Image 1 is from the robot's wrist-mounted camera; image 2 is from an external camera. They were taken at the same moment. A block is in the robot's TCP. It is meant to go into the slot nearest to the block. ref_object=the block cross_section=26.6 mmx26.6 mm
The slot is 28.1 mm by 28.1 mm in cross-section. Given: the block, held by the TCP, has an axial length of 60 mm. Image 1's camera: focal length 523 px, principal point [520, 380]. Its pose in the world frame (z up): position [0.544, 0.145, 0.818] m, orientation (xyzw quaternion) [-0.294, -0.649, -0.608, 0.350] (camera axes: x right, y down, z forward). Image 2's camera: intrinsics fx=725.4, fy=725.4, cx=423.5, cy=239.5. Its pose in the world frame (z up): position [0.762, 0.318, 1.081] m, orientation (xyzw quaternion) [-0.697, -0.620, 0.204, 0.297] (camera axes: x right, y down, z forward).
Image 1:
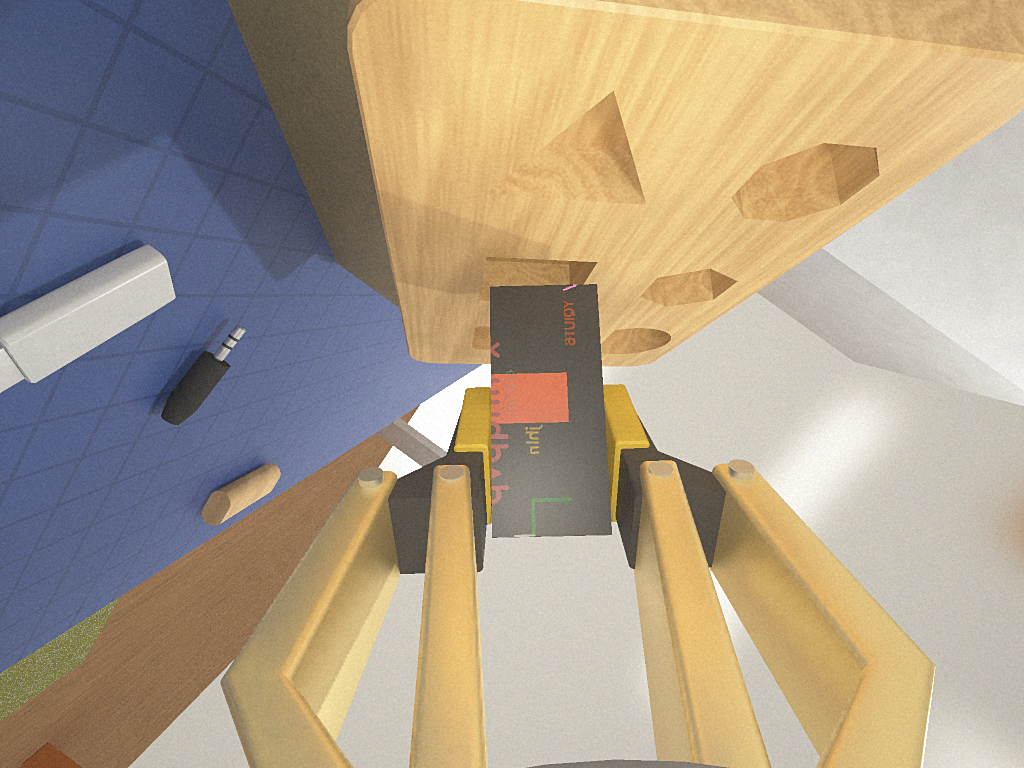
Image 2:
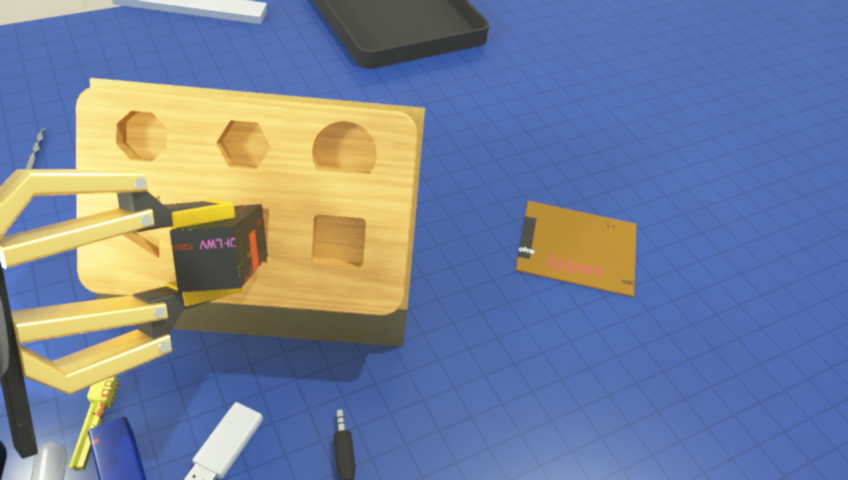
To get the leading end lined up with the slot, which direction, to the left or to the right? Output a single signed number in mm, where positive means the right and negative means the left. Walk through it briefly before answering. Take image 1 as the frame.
Leading end at [541, 305], slot at [533, 282]
Gap along the axis ≈ 6.2 mm
Pushed straight in, it lands at [540, 283]
Its miss has a component of 7.6 px to the right
Scale that way ≈ 3.65 px/mm
Offset = 7.6 / 3.65 = 2.1 mm
Answer: -2.1

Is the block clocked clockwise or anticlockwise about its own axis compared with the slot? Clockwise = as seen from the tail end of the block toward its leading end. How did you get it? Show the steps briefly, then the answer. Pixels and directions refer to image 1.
Across its leading end, its midline runs from [492, 306] to [590, 304]
Matched to the slot, that would run from [492, 303] to [588, 306]
So it's rolled about 9° anticlockwise
Answer: anticlockwise
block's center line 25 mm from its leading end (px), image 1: [544, 394]
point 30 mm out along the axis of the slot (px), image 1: [536, 389]
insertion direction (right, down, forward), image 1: [-0.02, -0.97, 0.23]
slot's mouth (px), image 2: [240, 233]
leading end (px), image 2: [238, 231]
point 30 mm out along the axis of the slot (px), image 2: [225, 246]
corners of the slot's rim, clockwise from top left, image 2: [212, 204], [269, 208], [266, 262], [211, 258]
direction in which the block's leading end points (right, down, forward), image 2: [-0.02, -0.21, 0.98]
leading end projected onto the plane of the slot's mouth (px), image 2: [241, 229]

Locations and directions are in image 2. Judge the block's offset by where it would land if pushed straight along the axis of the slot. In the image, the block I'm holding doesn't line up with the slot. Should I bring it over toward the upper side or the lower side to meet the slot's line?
lower

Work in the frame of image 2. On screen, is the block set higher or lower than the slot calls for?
higher

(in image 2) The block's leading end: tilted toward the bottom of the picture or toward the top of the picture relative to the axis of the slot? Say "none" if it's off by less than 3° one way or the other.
none
